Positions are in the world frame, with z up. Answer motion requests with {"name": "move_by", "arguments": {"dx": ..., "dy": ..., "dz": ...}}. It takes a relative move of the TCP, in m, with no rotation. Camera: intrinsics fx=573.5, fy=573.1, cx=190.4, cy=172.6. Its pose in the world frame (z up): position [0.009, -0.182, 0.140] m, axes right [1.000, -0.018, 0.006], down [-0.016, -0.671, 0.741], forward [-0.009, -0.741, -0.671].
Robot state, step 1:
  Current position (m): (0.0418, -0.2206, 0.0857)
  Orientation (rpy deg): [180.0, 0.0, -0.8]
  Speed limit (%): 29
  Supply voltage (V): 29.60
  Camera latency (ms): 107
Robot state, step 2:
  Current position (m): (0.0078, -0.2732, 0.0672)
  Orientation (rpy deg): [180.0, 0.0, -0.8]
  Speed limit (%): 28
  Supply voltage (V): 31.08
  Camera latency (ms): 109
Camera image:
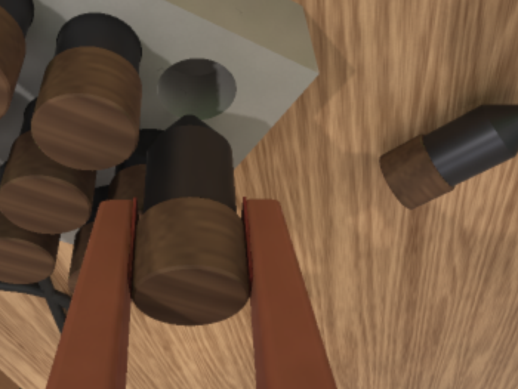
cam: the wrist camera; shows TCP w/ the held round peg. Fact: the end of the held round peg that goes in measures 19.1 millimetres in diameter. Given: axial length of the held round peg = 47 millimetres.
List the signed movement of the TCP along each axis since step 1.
(-0.0340, -0.0526, -0.0185)
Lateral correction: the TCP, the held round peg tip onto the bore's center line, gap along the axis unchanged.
{"name": "move_by", "arguments": {"dx": 0.0019, "dy": 0.0003, "dz": 0.0000}}
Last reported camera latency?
109 ms
